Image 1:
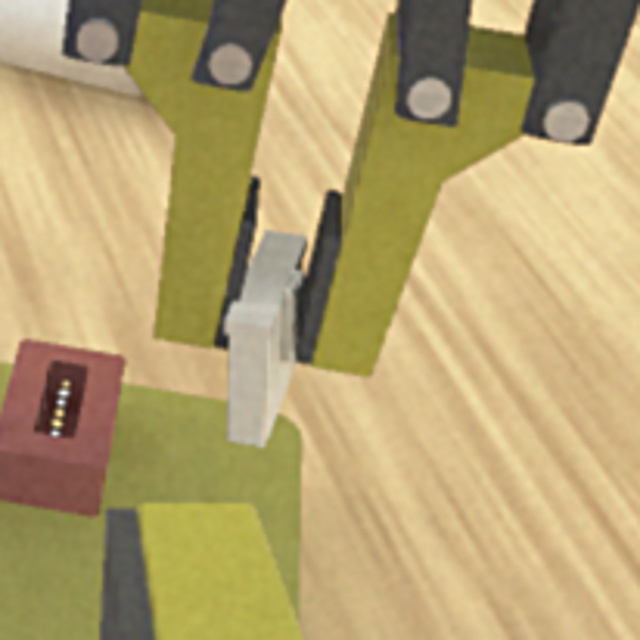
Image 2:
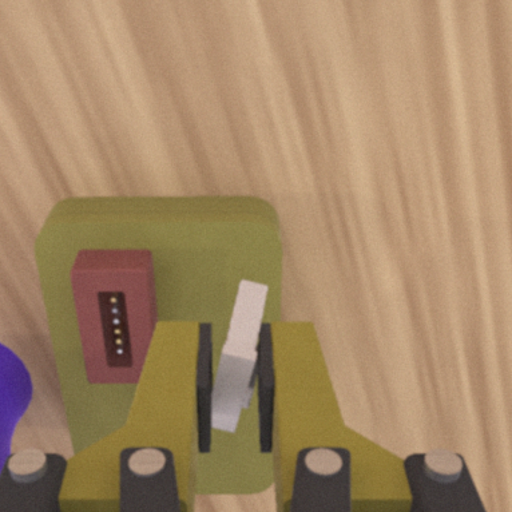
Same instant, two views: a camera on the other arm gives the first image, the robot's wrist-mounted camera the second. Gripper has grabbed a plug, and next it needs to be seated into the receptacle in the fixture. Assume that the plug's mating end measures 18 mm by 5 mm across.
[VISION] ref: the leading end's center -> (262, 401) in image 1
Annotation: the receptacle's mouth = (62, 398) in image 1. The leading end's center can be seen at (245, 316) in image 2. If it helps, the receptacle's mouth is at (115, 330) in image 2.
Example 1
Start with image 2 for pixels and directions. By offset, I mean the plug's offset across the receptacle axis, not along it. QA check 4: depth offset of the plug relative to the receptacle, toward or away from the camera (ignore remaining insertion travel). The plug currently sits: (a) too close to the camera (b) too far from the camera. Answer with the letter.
a
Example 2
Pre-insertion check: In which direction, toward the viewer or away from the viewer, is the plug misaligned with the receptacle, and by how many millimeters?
Toward the viewer, 8 mm
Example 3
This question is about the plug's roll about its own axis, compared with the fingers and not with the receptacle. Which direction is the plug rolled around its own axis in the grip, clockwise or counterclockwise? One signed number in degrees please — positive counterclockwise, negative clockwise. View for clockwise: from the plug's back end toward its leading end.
-10
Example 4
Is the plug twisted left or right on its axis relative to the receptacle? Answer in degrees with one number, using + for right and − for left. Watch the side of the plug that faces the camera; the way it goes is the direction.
11
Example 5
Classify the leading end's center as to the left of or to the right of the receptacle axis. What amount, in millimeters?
right, 25 mm
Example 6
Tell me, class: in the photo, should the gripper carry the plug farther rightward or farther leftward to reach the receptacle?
It should carry it farther leftward.
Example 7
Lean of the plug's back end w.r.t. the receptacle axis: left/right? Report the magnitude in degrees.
left, 8 degrees
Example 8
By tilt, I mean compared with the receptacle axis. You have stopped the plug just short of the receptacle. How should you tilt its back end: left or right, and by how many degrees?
Right, 8°
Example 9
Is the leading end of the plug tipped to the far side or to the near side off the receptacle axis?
near side
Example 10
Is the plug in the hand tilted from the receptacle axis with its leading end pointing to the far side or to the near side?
near side
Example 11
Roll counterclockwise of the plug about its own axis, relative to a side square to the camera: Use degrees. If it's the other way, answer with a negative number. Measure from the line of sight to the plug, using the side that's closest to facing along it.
-2
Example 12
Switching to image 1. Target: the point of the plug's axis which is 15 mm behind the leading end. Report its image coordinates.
(266, 308)
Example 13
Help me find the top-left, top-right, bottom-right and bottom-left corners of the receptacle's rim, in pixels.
(50, 359), (89, 365), (74, 439), (33, 432)
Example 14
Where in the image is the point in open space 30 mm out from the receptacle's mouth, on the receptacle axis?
(96, 188)
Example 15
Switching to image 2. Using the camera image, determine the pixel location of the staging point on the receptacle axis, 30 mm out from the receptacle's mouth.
(88, 438)
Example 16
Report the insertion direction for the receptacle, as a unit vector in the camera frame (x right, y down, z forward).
[0.01, -0.57, 0.82]
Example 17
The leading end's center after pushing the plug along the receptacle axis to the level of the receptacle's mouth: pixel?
(245, 311)
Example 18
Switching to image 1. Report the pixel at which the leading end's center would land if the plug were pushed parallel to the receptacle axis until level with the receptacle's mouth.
(259, 413)
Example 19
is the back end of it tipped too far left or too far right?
left
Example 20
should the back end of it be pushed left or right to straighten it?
right
